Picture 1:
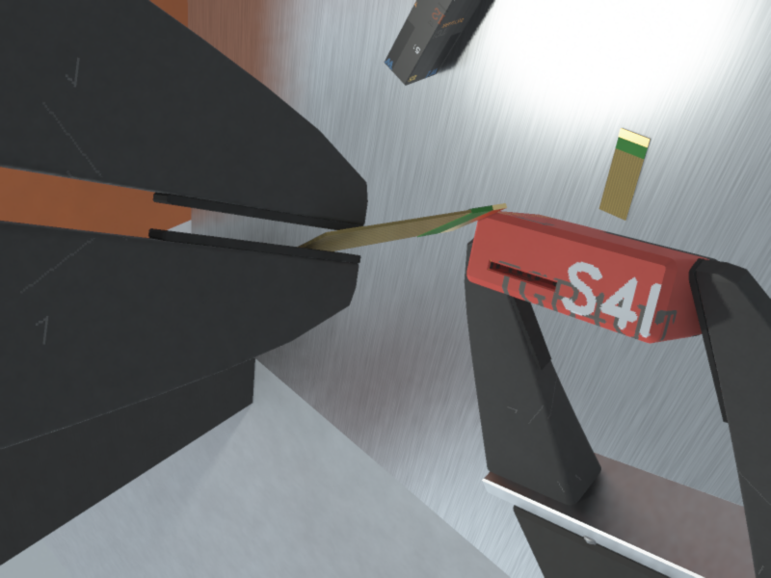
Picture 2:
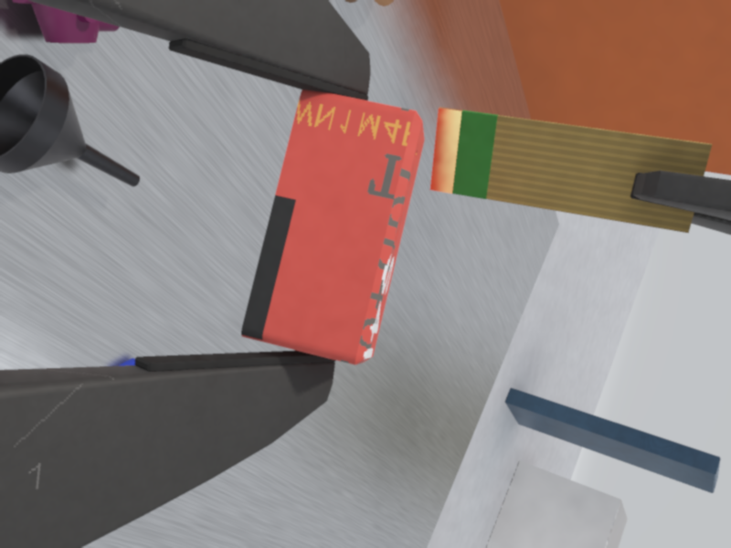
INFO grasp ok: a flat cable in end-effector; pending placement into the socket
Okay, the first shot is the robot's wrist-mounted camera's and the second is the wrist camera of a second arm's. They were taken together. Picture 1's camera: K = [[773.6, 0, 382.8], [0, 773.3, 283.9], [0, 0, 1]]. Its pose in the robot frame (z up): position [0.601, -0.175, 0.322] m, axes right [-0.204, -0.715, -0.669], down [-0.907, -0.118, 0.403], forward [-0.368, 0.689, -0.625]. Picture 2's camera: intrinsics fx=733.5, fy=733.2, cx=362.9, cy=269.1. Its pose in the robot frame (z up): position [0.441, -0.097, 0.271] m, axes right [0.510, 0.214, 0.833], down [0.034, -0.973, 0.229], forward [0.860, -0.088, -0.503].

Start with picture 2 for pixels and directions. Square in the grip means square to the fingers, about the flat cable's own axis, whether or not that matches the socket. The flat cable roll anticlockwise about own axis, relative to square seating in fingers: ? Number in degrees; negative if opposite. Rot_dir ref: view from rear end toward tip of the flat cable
21.8
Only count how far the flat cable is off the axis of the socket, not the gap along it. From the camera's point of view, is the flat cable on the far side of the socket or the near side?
The far side
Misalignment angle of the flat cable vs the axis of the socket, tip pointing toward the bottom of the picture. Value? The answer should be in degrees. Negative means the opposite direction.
2.7
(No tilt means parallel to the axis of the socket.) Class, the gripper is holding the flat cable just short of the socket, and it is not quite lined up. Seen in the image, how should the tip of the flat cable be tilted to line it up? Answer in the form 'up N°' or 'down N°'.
up 2.7°
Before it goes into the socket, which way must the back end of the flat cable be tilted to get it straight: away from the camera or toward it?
The back end must be tilted 8.8° away from the camera.
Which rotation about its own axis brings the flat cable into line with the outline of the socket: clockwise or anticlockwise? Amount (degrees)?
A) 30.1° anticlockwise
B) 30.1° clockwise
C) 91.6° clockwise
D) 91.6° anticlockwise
B
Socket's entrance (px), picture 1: (521,275)
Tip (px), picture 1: (478,217)
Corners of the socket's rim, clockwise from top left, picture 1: (490,261), (556,282), (554,290), (488,268)
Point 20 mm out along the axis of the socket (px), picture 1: (453,276)
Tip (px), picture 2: (434,149)
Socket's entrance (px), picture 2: (405,197)
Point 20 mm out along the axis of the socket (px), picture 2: (529,224)
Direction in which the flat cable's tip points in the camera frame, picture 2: [-0.94, -0.19, 0.28]
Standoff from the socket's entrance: 2.1 mm
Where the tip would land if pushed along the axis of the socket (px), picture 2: (422,146)
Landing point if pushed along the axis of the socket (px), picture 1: (484,218)
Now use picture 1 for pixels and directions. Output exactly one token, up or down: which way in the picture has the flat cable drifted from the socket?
up
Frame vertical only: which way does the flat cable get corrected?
Toward the bottom
